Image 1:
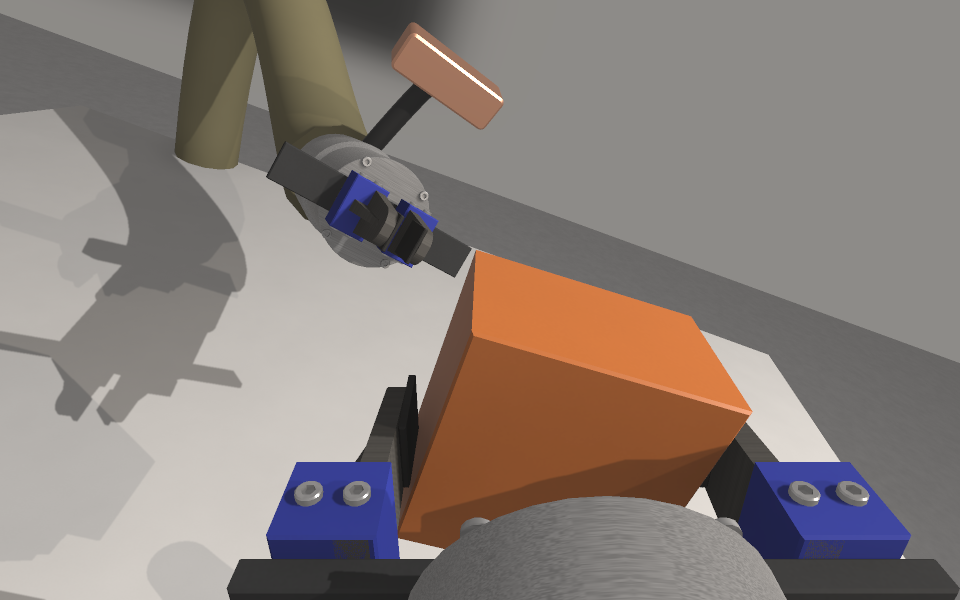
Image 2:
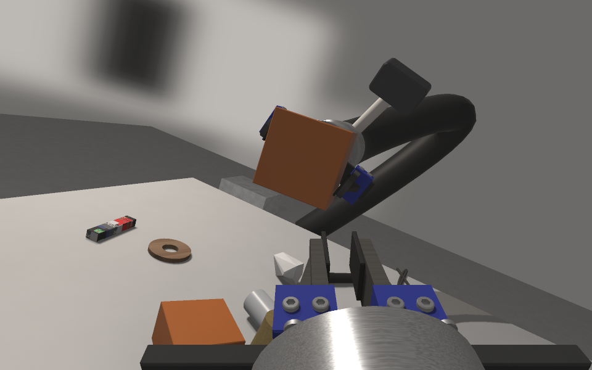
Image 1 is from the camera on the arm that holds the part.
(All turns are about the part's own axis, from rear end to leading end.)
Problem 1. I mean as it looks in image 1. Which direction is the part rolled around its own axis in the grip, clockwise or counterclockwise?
clockwise

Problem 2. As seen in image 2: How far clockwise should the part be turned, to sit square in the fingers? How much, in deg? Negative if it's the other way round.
18
